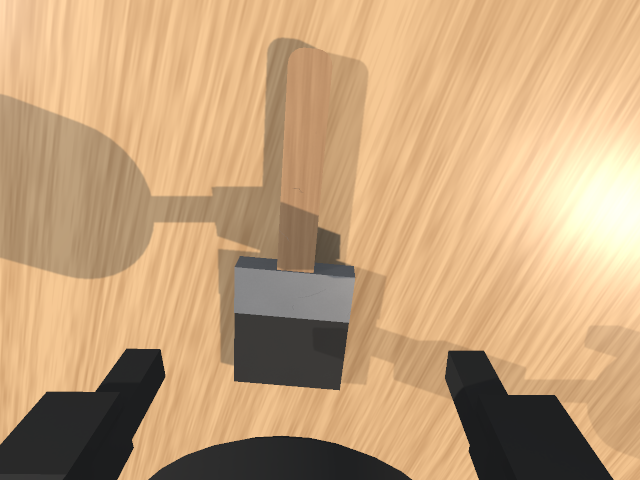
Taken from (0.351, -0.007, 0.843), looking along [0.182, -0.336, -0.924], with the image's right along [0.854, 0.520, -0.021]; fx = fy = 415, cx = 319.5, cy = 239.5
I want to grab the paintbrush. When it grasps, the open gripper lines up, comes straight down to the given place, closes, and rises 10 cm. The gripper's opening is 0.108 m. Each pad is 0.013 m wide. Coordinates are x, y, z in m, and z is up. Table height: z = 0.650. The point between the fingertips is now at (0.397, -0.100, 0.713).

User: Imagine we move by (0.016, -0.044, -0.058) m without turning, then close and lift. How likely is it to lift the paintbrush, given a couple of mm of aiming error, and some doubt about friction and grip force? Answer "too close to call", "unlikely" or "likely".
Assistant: likely

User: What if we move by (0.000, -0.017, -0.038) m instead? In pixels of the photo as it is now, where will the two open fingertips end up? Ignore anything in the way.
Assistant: (179, 333) and (402, 334)

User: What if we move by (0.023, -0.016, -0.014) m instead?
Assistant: (210, 386) and (456, 388)

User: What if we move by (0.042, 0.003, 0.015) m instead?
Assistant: (257, 429) and (551, 432)

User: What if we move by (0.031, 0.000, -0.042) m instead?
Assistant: (254, 331) and (474, 332)

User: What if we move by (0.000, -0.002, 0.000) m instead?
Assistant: (162, 363) and (441, 365)

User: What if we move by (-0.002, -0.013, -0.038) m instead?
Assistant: (180, 325) and (405, 326)

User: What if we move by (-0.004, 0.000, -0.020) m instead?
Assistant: (172, 325) and (424, 326)

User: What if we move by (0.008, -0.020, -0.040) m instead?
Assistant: (193, 343) and (412, 344)
